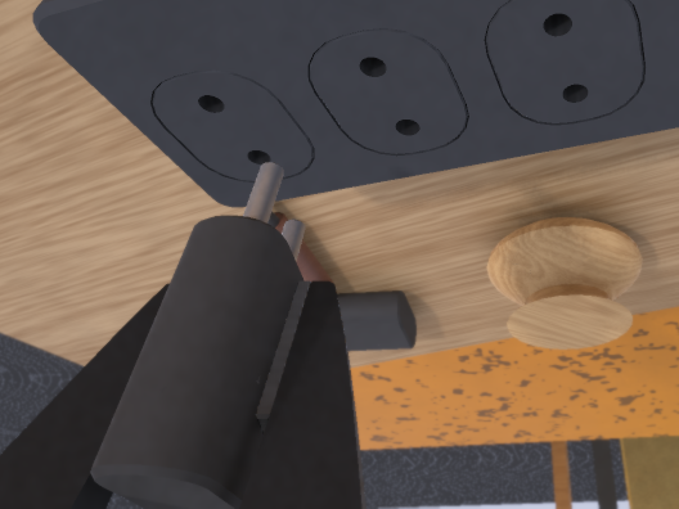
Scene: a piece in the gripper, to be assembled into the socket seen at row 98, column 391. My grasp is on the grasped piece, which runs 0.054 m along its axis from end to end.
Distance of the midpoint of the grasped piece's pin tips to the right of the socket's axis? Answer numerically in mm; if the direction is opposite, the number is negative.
-17
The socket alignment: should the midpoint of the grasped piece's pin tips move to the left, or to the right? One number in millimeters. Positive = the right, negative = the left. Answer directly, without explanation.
+17
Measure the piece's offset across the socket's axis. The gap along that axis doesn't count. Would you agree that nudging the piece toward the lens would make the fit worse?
No
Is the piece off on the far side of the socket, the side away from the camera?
Yes
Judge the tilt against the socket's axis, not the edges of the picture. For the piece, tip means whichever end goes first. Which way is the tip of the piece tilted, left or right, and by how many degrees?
Right, 1.5 degrees
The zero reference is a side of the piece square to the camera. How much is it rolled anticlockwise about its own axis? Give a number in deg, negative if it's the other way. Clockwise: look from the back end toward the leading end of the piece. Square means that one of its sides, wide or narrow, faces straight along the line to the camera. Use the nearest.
+23.0
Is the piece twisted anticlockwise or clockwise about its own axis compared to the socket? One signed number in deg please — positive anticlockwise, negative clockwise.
-16.6
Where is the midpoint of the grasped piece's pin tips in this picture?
(285, 197)
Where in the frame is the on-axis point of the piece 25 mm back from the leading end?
(248, 314)
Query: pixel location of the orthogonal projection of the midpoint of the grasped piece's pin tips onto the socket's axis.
(379, 174)
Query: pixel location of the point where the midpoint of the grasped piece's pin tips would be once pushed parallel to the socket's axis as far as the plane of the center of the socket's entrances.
(306, 122)
